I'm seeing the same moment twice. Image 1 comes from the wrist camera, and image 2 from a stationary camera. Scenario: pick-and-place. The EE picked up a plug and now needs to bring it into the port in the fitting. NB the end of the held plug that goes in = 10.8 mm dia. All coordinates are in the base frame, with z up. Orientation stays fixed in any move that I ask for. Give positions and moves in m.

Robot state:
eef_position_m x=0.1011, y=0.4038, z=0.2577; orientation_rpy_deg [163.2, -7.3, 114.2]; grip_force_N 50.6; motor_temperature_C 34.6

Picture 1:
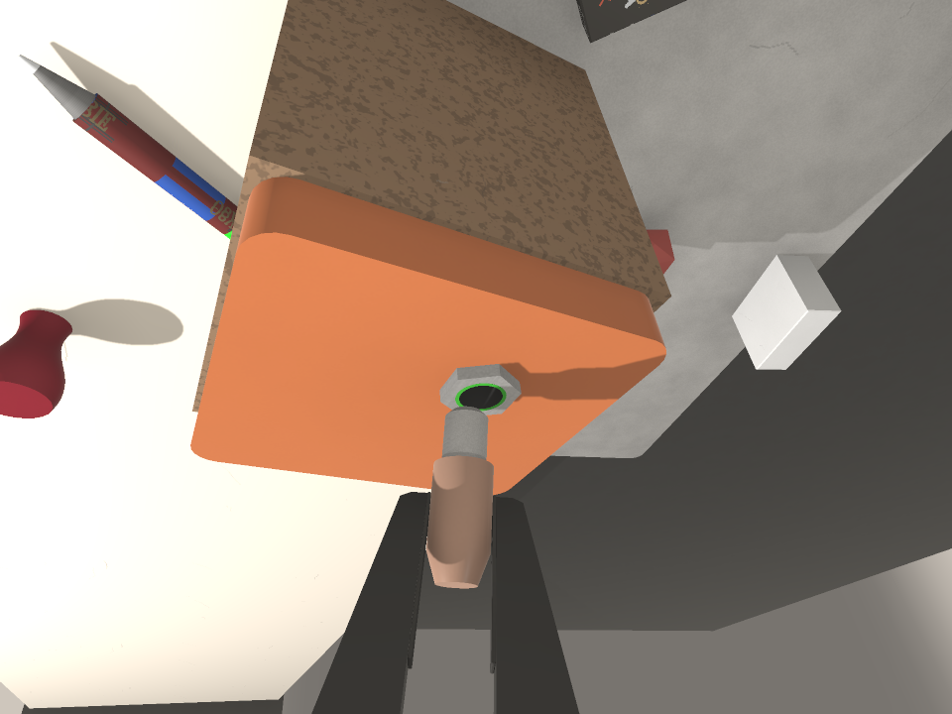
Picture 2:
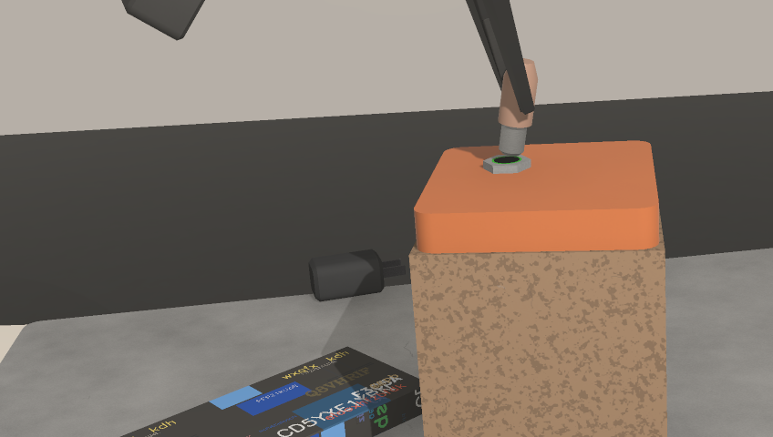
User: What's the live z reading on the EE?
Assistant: 0.2577

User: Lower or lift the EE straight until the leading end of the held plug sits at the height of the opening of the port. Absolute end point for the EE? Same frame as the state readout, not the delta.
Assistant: x=0.1011, y=0.4038, z=0.2540
